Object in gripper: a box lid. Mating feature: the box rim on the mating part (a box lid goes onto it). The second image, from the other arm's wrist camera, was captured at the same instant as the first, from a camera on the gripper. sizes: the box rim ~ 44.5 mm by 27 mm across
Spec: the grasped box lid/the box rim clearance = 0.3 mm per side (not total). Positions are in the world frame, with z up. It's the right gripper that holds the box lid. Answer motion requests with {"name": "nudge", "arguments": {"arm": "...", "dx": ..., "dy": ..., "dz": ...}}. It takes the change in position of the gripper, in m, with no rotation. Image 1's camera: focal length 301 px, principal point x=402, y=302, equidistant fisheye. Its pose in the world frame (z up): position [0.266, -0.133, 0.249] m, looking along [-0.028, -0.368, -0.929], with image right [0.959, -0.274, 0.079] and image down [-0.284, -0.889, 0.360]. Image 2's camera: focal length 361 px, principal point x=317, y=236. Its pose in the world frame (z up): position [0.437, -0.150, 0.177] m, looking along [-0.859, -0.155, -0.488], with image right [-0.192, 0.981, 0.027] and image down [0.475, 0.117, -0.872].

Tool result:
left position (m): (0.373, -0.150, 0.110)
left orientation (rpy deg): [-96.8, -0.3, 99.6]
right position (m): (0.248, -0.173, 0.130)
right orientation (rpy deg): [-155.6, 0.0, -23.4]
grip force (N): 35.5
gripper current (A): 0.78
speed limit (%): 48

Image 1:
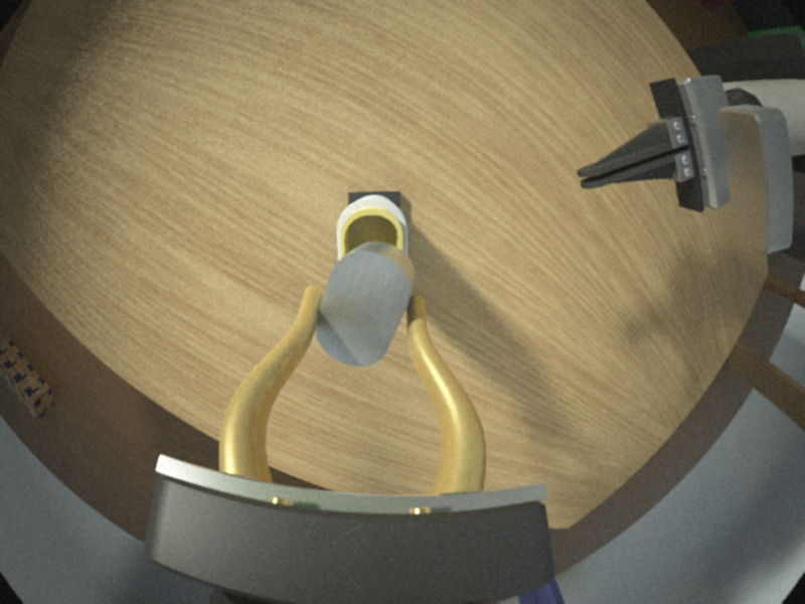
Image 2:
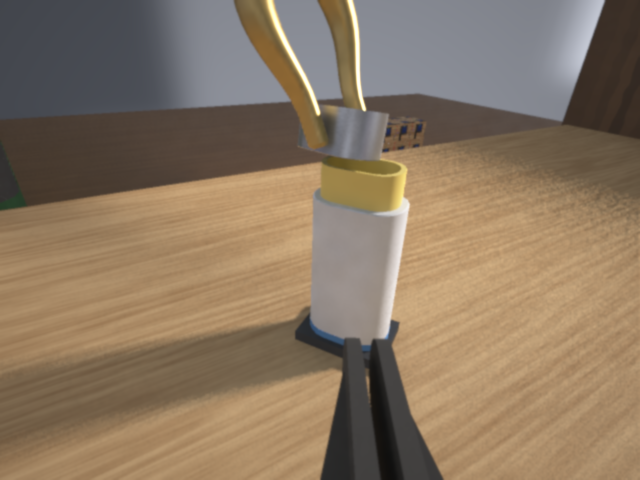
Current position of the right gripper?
(0.248, -0.173, 0.130)

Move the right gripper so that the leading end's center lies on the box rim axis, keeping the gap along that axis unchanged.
{"name": "nudge", "arguments": {"arm": "right", "dx": 0.005, "dy": 0.014, "dz": 0.000}}

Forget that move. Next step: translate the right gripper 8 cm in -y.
{"name": "nudge", "arguments": {"arm": "right", "dx": 0.000, "dy": -0.080, "dz": 0.000}}

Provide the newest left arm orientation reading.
[-96.8, -0.3, 99.6]
